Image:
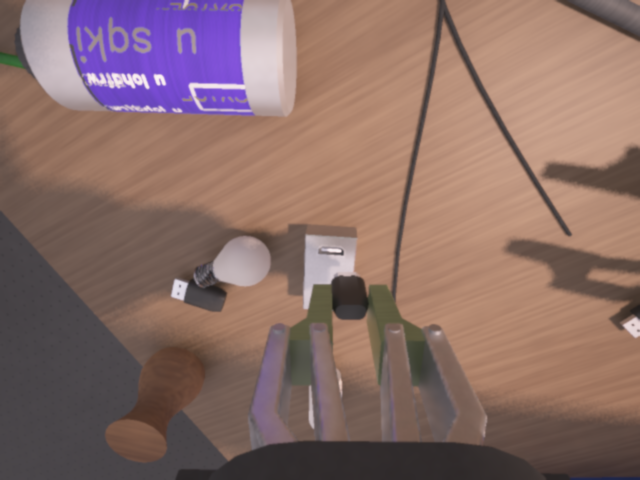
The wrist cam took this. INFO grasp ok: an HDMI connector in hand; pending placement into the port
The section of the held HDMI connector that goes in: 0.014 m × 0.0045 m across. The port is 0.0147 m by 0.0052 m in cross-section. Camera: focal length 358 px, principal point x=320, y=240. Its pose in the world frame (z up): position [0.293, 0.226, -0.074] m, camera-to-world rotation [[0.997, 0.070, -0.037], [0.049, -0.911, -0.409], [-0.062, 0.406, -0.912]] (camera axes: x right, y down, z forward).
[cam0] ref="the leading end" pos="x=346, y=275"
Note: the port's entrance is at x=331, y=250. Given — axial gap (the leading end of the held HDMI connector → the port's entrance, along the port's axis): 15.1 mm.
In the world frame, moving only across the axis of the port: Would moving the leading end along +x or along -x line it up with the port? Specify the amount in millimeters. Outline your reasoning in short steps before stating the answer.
Move right ≈ -9.0 mm, along [1.00, 0.04, 0.00]
Move to the far side ≈ -7.1 mm, along [0.04, -1.00, 0.00]
x: -9.0 × 1.0 + -7.1 × 0.04 = -9.3 mm
=> -x, 9.3 mm

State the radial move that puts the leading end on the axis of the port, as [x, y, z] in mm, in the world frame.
[-9.3, 6.7, 0.0]

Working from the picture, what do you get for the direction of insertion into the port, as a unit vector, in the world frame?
[0.00, 0.00, -1.00]

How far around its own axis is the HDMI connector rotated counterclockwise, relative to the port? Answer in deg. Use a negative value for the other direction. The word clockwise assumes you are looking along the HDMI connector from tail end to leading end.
+3

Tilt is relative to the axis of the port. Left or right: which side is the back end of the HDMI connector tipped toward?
Right

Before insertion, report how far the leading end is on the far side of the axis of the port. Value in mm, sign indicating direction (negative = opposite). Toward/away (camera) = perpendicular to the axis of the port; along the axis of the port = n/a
+7.1

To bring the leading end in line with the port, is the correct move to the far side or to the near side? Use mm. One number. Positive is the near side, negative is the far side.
+7.1
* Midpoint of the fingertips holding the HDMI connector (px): x=349, y=304
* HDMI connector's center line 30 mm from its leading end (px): x=350, y=307
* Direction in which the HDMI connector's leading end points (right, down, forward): [0.01, -0.40, 0.92]
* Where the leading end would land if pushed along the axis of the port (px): x=346, y=262
